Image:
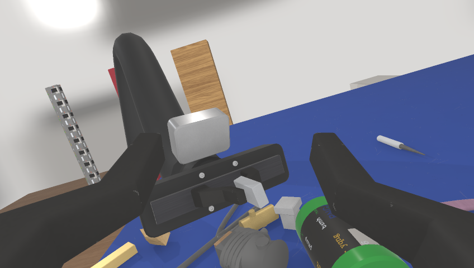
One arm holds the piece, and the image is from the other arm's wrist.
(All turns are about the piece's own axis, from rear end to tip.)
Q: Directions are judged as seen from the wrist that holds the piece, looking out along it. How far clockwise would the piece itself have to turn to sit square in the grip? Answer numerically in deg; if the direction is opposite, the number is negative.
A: -10
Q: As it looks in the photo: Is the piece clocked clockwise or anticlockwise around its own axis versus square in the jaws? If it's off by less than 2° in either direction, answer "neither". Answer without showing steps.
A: Anticlockwise
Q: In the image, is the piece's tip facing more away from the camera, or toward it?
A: Toward
